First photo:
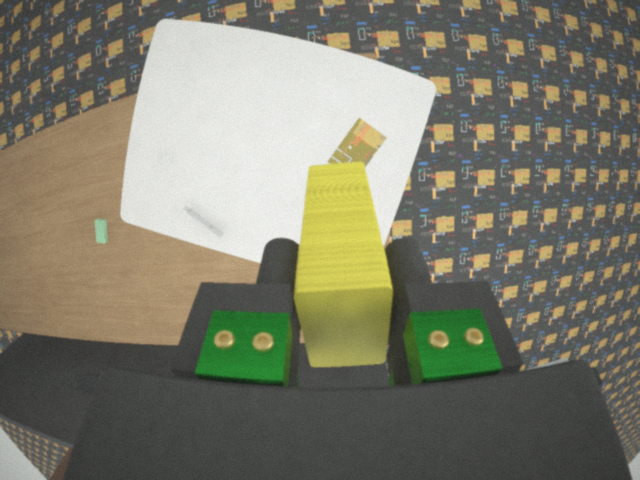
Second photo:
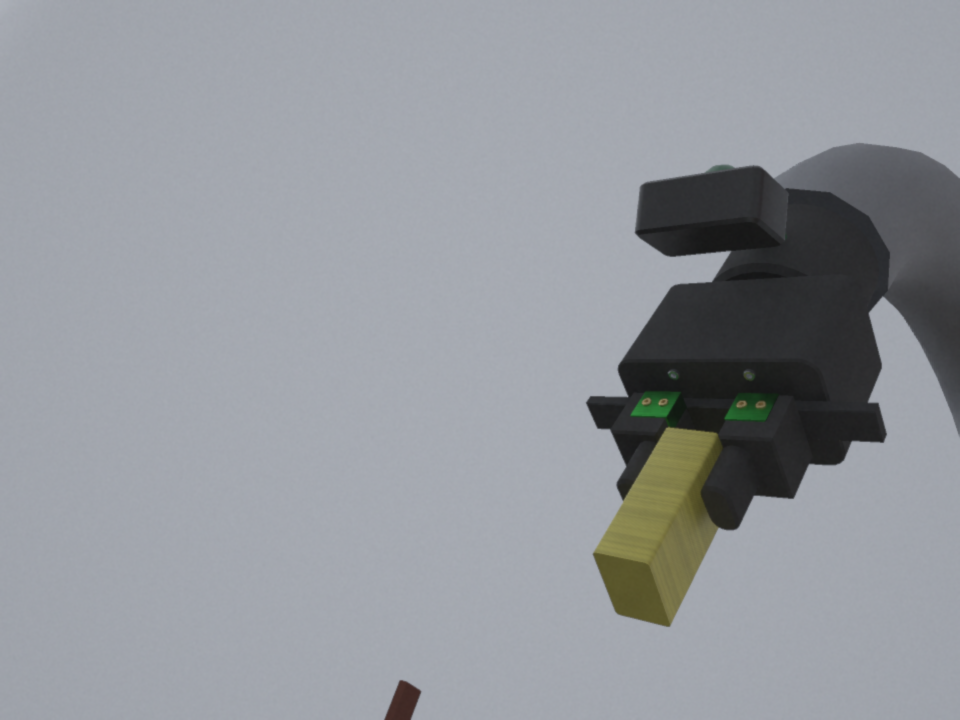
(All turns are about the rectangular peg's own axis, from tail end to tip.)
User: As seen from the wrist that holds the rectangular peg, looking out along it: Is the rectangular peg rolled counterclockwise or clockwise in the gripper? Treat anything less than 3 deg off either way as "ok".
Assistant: Counterclockwise
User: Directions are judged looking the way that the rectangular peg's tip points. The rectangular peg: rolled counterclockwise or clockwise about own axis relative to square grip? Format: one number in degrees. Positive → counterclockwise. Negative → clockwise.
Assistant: 5
